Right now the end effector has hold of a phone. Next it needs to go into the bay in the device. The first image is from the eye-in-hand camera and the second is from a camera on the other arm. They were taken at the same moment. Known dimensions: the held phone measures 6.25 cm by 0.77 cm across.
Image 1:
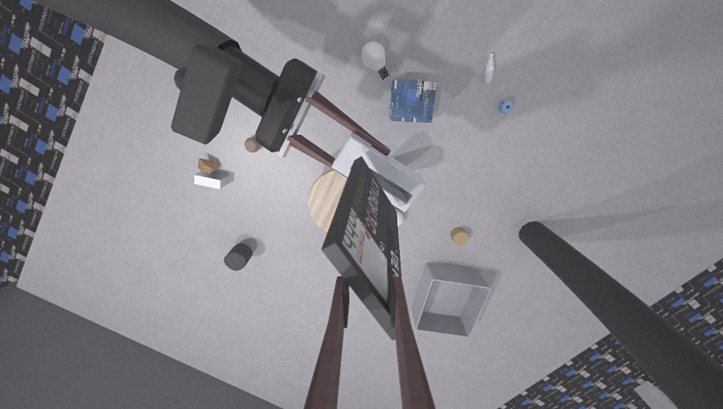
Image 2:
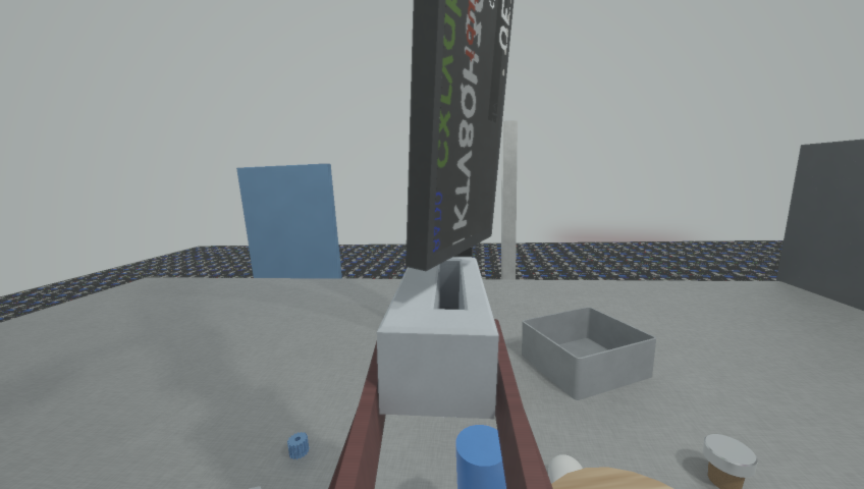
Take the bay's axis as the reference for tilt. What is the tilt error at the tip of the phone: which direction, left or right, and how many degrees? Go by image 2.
Left, 2.7°

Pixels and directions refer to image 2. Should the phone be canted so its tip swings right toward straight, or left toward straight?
Right

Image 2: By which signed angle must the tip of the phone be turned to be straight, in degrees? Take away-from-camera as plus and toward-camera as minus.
-2.3°

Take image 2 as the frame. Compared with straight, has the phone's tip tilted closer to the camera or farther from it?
Farther from the camera.

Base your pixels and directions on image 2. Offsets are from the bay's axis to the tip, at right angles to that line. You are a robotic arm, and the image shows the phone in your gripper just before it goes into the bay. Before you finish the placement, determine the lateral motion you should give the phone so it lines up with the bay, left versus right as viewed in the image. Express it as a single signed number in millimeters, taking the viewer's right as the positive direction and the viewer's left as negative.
-2.7 mm

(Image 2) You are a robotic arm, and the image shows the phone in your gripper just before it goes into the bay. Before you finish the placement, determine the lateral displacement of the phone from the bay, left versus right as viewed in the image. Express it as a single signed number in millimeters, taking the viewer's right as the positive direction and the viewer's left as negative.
+2.7 mm

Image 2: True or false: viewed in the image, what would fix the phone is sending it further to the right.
False

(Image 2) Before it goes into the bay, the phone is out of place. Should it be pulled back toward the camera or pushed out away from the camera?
Pushed out

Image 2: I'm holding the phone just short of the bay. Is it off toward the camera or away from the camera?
It's off toward the camera.
